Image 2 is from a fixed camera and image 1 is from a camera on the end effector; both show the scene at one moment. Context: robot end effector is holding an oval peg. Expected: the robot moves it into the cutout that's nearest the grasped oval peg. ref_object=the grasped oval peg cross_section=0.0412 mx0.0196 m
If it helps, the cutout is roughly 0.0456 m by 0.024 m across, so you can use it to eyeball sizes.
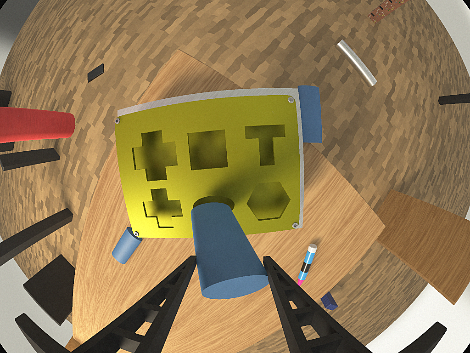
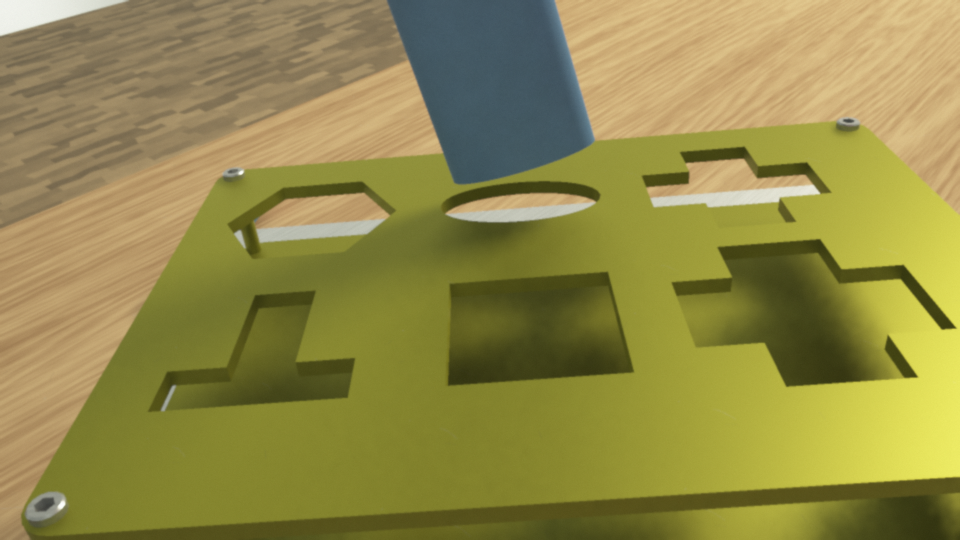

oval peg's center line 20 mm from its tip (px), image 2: [500, 92]
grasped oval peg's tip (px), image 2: [523, 160]

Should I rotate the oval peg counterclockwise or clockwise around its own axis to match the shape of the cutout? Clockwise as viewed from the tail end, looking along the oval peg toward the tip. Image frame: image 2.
counterclockwise

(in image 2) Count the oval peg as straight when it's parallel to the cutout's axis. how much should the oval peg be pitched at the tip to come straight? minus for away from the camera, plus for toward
-7°

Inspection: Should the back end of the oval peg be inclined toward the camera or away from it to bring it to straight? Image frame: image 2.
The back end should be inclined 7° toward the camera.

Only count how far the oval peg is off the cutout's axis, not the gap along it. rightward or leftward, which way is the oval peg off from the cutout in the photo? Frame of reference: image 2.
rightward

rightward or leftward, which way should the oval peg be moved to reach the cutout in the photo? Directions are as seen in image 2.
leftward
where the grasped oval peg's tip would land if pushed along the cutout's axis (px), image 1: [212, 207]
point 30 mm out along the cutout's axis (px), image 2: [513, 100]
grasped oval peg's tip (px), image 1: [210, 211]
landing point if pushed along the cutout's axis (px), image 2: [525, 198]
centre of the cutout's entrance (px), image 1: [213, 206]
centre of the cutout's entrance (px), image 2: [520, 200]

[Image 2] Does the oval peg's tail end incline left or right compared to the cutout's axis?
left

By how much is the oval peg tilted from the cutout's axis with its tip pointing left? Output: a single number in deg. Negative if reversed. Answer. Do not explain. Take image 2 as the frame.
-14

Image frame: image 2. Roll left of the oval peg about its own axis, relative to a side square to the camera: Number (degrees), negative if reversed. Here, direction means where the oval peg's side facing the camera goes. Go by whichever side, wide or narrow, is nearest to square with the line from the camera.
8

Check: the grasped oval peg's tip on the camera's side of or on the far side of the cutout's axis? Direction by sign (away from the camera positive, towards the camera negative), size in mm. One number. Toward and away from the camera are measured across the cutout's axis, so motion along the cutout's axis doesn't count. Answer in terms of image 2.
1
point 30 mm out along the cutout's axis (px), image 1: [210, 217]

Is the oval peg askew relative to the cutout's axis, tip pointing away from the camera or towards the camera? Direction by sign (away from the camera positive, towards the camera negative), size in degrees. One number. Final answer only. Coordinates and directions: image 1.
-2

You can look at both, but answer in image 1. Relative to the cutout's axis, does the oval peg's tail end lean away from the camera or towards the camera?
away

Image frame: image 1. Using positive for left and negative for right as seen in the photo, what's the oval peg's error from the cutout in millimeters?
+1 mm

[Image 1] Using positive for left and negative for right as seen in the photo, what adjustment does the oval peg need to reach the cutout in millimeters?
-1 mm

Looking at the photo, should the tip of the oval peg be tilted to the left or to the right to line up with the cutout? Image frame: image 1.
To the right.

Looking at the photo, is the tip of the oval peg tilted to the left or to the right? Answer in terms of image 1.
To the left.
